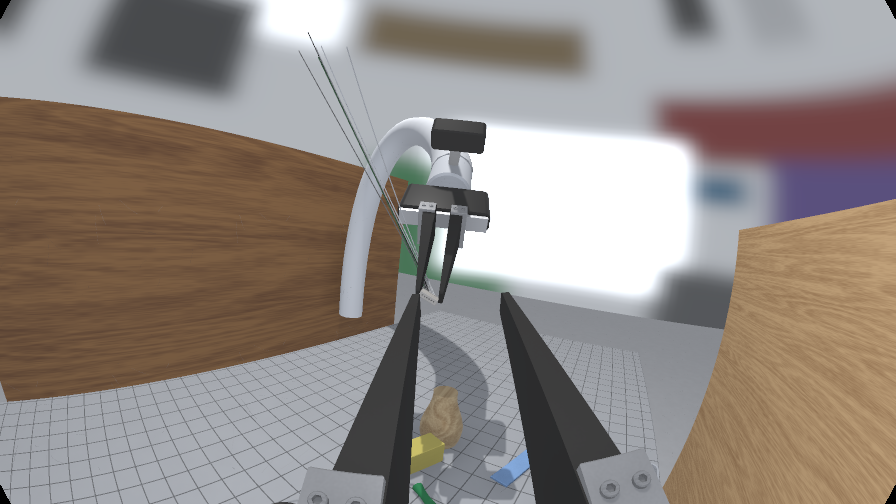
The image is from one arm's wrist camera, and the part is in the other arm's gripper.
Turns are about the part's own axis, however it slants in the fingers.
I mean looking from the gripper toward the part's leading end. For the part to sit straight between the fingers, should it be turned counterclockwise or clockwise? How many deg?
Clockwise, 25 degrees
